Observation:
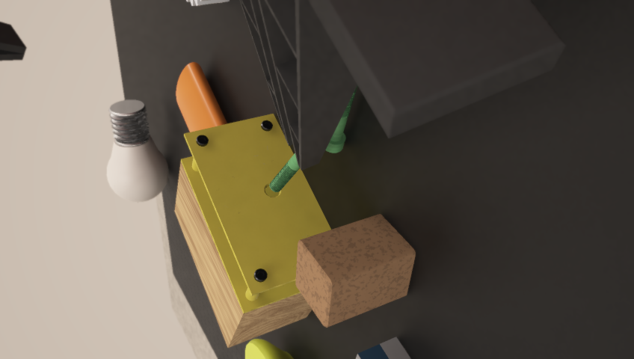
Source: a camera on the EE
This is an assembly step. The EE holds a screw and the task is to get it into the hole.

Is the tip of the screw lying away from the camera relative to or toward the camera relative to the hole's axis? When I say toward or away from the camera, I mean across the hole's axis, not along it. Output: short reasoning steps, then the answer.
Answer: Tip at [275, 187], hole at [272, 190]
Gap along the axis ≈ 6.8 mm
Pushed straight in, it lands at [271, 195]
Its miss has a component of 5.5 px toward the camera
Scale that way ≈ 2.18 px/mm
Offset = 5.5 / 2.18 = 2.5 mm
Answer: toward
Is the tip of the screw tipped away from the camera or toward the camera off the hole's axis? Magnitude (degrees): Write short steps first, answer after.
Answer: Tip at [275, 187]
10 mm back along its center line: [286, 173]
If it were straight, that would be at [280, 173]
The difference has a component of 2.8 px away from the camera
At about 2.26 px/mm, that's 2.8 / 2.26 = 1.2 mm
Its back end leans asin(1.2 / 10) = 7° that way, so its tip points toward the camera
Answer: toward, 7°
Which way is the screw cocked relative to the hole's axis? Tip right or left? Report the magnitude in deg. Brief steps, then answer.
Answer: Tip at [275, 187]
10 mm back along its center line: [286, 173]
If it were straight, that would be at [280, 173]
The difference has a component of 6.0 px right
At about 2.73 px/mm, that's 6.0 / 2.73 = 2.2 mm
Its back end leans asin(2.2 / 10) = 13° that way, so its tip points left
Answer: left, 13°
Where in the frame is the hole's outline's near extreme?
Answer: [270, 196]
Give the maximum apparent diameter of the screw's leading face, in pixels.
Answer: 13 px
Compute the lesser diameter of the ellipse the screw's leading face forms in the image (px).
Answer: 9 px
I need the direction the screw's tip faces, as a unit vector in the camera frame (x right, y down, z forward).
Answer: [-0.48, 0.52, 0.71]
